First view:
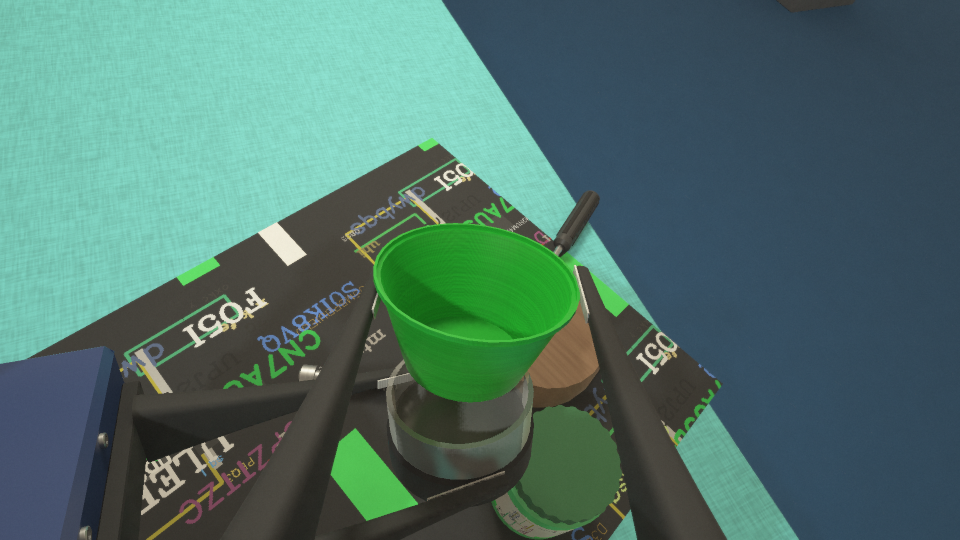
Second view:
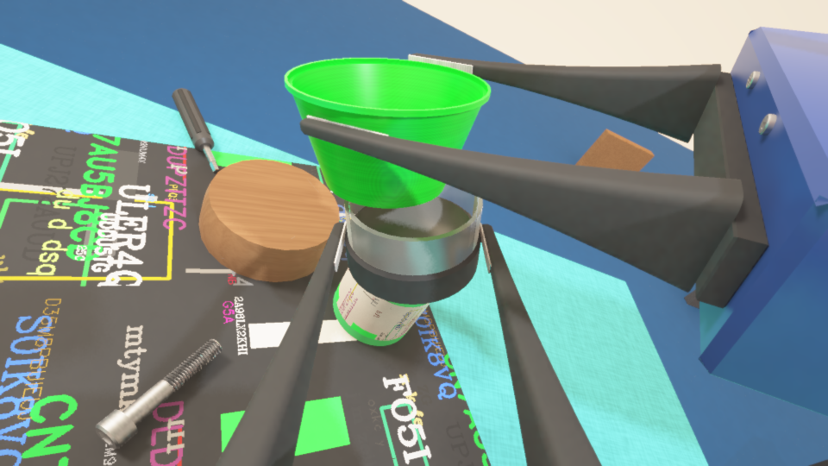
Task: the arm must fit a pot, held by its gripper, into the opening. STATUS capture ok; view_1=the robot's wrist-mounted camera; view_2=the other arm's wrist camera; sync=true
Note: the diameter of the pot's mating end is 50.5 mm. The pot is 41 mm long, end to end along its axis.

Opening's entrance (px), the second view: [413, 196]
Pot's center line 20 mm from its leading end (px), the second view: [387, 134]
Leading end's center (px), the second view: [385, 179]
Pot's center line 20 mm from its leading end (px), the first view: [470, 317]

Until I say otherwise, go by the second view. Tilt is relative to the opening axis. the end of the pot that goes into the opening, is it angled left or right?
left

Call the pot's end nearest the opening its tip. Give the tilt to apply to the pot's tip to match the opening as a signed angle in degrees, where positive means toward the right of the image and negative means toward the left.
+3°

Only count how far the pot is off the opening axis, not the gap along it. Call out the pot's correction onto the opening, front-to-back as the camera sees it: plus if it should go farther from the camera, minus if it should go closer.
-7.8 mm

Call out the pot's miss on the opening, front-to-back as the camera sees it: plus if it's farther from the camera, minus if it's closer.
+7.8 mm
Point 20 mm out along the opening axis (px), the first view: [459, 348]
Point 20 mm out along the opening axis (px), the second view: [414, 154]
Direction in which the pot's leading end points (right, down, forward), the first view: [-0.14, 0.83, 0.54]
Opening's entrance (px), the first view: [460, 386]

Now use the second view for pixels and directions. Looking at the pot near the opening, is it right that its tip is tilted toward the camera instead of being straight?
Yes

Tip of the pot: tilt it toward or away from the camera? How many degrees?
Away, 6°
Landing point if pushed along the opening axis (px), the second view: [386, 186]
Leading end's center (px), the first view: [464, 355]
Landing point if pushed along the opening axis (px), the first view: [464, 362]
